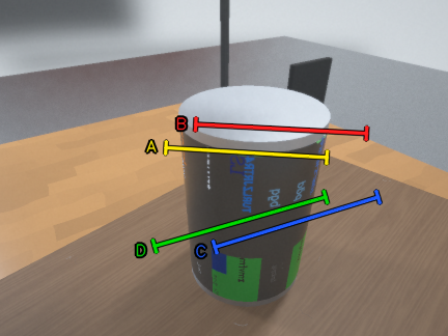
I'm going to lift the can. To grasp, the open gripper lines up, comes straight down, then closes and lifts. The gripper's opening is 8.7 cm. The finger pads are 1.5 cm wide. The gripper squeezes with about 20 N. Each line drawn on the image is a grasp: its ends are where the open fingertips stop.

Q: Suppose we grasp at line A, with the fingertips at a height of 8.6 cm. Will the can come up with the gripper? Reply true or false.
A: true
